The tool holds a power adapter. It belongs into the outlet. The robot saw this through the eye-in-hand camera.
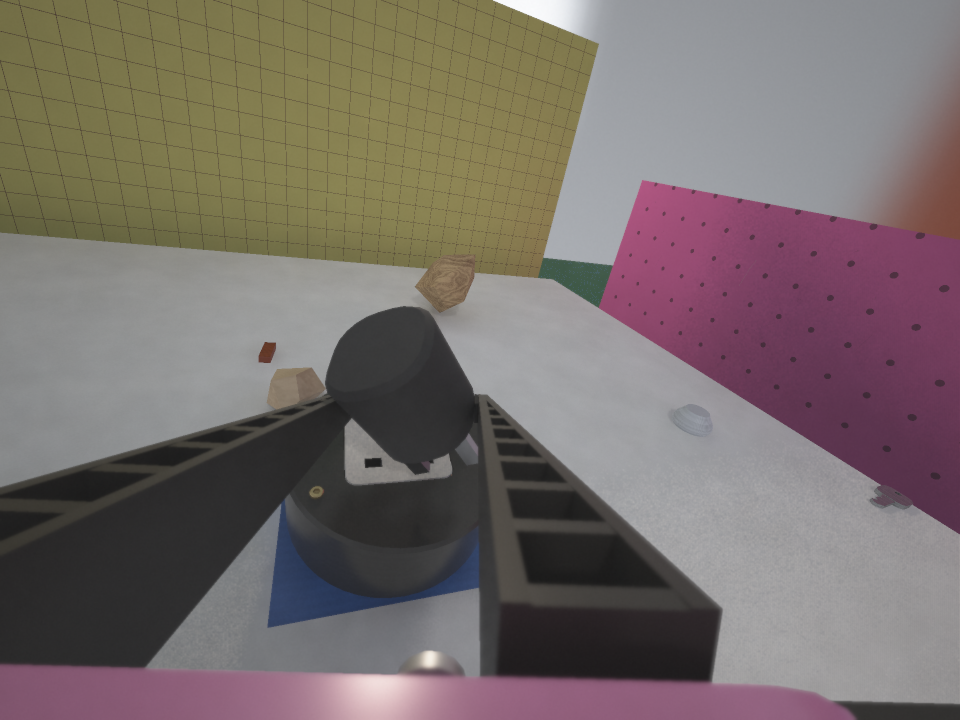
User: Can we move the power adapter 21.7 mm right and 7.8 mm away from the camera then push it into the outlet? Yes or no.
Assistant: No. That move goes the wrong way. Tilt the power adapter's tail end 32° right and 13° away from the camera, pivoting on its tip. Twist it 15° counterclockwise, as seen from its tail end. Move the power adapter 21.7 mm left and 7.8 mm away from the camera. Then push it straight in.
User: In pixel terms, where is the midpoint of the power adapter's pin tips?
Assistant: [449, 444]
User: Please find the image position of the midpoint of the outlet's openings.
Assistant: [397, 443]
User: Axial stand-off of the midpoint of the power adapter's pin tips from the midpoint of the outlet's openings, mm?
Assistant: 15.8 mm
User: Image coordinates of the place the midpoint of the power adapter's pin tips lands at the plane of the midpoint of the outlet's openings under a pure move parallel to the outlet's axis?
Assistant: [442, 467]
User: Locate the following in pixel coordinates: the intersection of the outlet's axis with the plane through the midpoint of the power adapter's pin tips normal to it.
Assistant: [402, 419]
